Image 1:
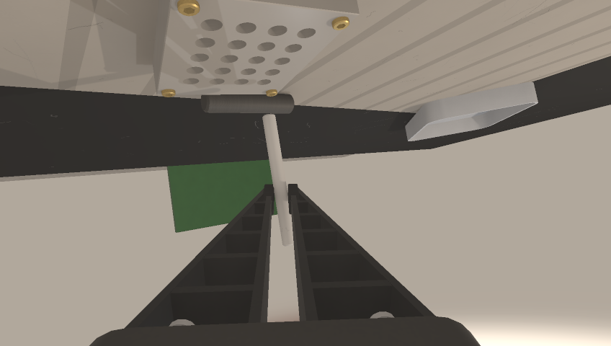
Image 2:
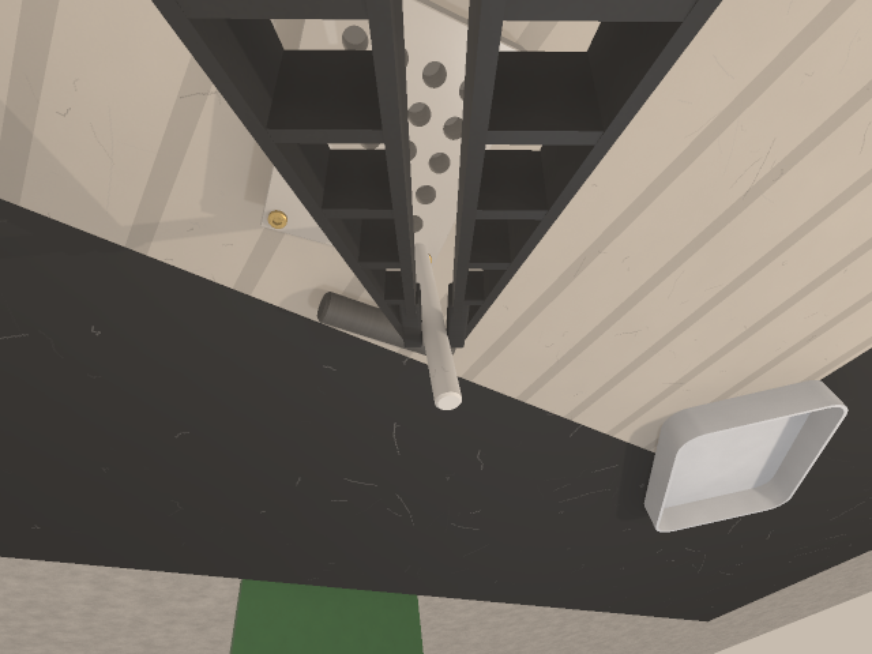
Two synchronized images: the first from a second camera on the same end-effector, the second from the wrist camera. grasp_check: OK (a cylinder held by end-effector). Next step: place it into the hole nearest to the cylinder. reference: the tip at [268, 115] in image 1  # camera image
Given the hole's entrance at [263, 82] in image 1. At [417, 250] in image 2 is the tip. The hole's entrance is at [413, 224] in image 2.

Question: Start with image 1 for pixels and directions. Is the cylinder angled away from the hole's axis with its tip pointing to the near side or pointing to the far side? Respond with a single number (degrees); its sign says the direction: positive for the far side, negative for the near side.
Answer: 0.0
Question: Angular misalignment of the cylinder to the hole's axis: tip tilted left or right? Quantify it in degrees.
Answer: 0.1 deg left
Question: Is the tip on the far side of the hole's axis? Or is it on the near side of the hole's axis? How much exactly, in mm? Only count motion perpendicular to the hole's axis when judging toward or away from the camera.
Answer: 0 mm
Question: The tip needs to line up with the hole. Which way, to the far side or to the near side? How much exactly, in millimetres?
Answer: 0 mm
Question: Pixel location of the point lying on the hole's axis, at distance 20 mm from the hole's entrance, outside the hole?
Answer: [269, 117]
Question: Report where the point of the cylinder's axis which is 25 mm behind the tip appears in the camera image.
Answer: [275, 160]
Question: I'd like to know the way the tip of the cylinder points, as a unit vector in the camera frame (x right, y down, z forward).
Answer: [-0.16, -0.98, 0.09]
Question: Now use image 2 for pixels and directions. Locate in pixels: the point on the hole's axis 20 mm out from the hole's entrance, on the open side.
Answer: [419, 252]
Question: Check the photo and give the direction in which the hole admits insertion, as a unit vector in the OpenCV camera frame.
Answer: [-0.14, -0.66, 0.73]
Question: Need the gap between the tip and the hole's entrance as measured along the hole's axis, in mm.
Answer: 19
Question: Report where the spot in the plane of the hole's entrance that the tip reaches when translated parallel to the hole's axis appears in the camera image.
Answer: [412, 224]
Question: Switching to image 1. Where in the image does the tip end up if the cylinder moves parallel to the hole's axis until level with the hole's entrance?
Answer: [263, 82]
